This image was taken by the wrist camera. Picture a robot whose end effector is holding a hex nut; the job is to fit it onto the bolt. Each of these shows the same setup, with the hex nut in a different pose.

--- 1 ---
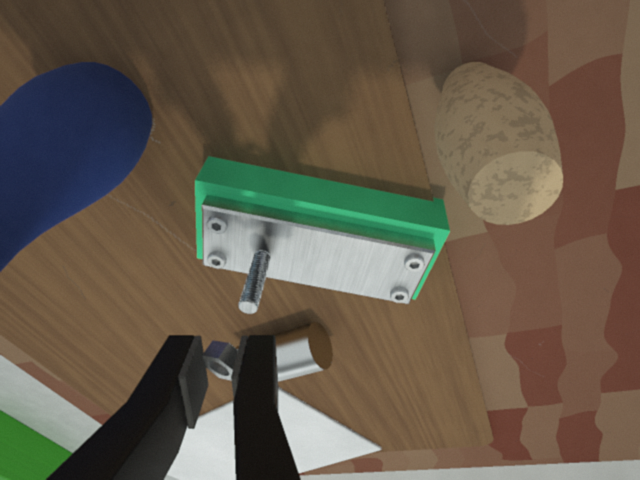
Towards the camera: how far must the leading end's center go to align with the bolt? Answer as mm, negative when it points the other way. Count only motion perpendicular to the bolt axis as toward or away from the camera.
-4

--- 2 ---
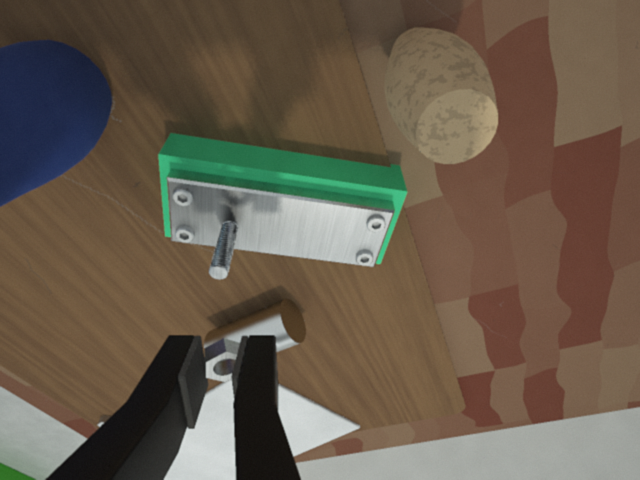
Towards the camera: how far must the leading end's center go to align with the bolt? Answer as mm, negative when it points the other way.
0

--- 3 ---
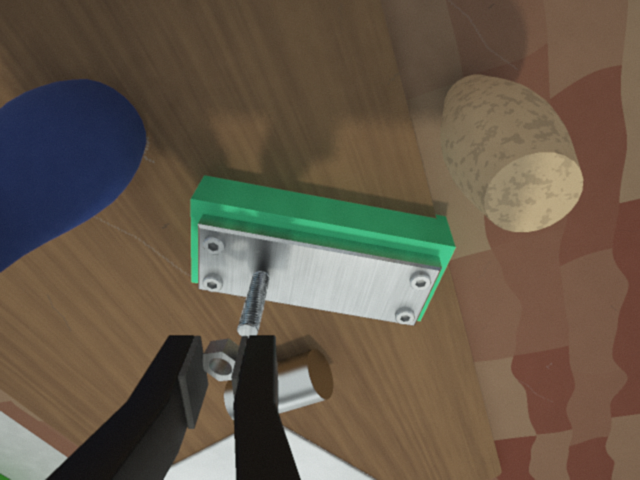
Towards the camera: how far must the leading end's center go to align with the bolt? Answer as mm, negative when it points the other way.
-1

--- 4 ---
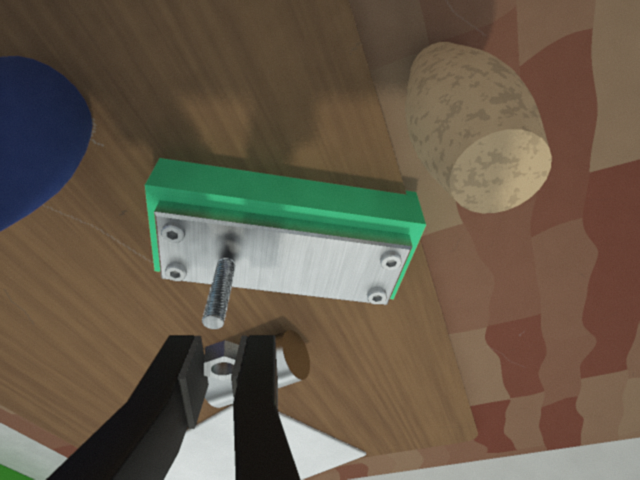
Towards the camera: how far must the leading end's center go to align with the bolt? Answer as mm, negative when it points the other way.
2

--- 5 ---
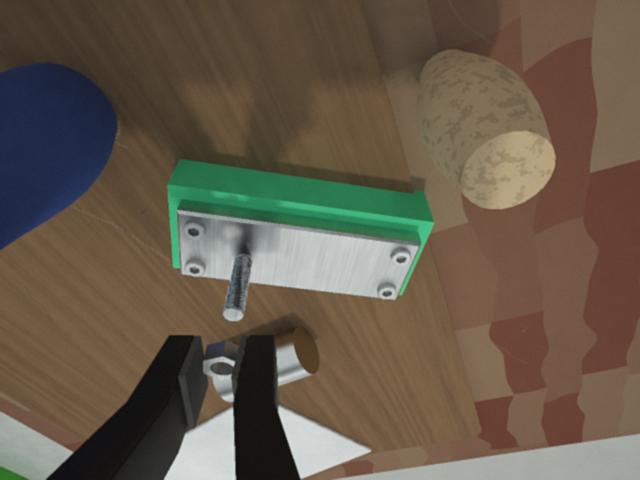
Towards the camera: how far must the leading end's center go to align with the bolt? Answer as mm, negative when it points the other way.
0

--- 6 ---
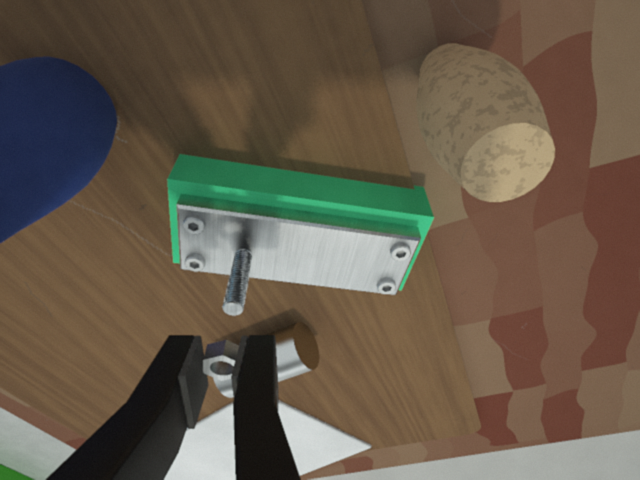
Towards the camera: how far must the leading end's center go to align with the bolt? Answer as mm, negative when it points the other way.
1

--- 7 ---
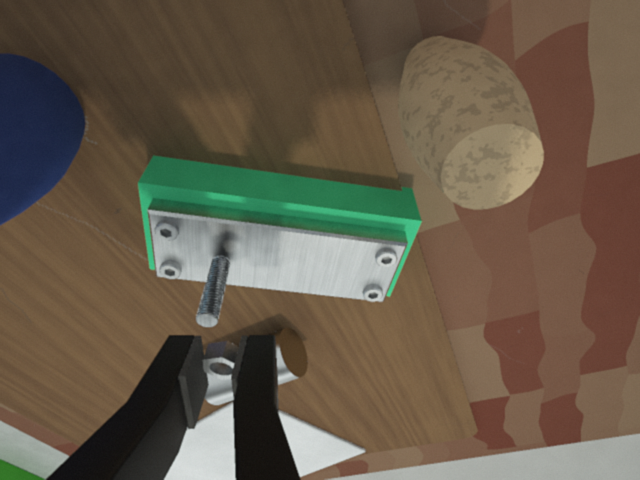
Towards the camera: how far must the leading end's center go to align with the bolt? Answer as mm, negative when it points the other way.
2

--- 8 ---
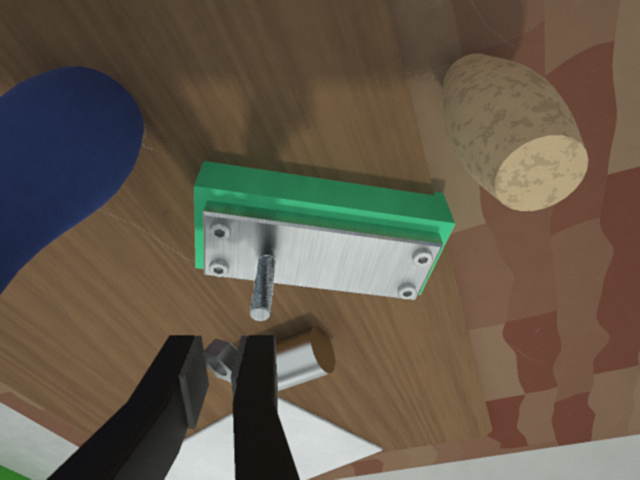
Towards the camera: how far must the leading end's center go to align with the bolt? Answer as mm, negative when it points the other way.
0
